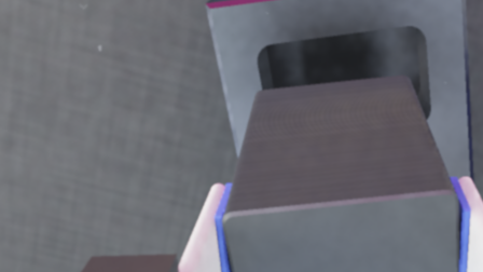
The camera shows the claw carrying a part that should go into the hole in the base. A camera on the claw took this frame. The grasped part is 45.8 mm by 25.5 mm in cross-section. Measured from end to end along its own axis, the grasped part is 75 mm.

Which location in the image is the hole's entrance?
[345, 86]

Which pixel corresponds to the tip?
[336, 123]

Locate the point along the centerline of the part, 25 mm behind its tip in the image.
[338, 157]

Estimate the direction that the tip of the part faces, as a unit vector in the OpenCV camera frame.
[-0.03, -0.48, 0.88]

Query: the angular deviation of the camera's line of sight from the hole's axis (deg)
15

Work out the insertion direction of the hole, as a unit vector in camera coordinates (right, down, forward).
[-0.02, -0.43, 0.90]

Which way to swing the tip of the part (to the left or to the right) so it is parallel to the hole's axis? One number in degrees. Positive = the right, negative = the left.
+1

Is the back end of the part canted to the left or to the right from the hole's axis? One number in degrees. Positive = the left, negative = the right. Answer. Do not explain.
-1

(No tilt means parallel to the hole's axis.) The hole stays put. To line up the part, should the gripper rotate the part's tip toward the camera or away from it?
Rotate the tip 3° away from the camera.

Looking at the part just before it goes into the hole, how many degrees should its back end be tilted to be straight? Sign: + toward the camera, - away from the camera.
+3°

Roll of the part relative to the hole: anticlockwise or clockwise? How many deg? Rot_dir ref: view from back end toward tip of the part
2° clockwise

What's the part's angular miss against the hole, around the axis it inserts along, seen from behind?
2 degrees clockwise

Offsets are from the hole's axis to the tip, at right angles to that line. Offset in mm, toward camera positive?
-8.2 mm

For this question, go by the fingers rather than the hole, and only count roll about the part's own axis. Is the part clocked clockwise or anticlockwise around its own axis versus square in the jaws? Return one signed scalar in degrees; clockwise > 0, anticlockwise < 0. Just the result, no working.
-4
